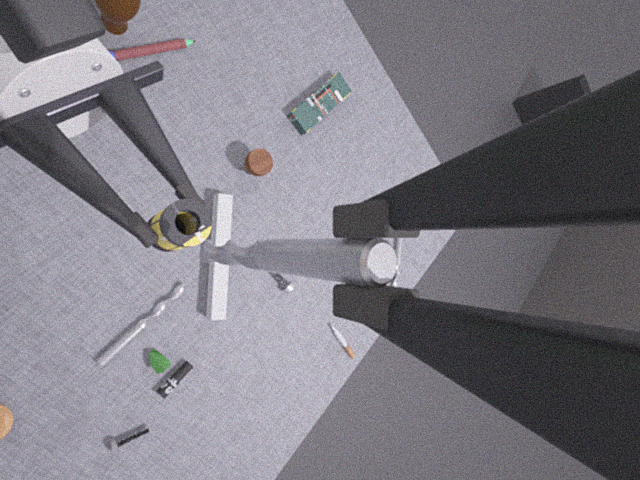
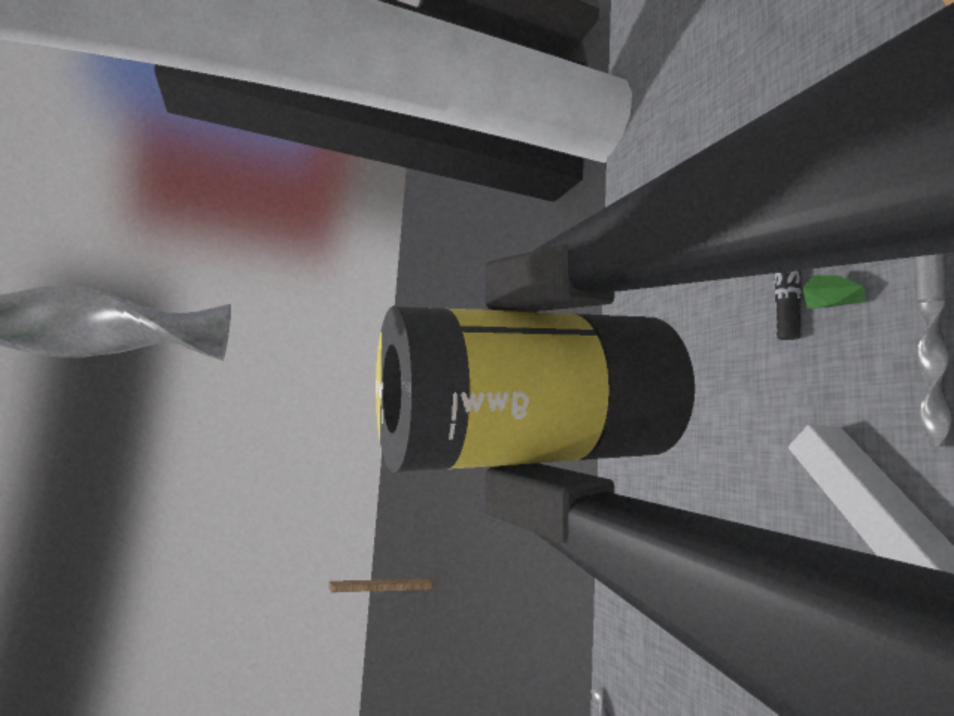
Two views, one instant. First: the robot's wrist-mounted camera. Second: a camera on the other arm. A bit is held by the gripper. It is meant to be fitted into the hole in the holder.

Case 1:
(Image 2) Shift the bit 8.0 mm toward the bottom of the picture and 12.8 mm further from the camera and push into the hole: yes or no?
No. That move goes the wrong way. Tilt the bit's tail end 3° toward the bottom of the picture and 4° nearer to the camera, pivoting on its leading end. Shift the bit 8.0 mm toward the bottom of the picture and 12.8 mm nearer to the camera. Then guide it straight in.
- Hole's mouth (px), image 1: (188, 222)
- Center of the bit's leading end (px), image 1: (205, 250)
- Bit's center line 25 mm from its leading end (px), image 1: (227, 252)
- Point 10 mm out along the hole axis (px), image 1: (194, 219)
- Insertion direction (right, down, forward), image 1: [-0.57, 0.09, 0.81]
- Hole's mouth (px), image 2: (391, 388)
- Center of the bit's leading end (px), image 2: (226, 331)
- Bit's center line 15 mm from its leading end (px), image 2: (109, 323)
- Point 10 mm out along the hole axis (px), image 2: (316, 389)
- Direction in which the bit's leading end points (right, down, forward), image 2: [0.96, 0.06, 0.29]
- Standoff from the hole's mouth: 21.6 mm
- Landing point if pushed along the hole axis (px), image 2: (374, 335)
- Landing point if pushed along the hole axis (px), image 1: (190, 253)
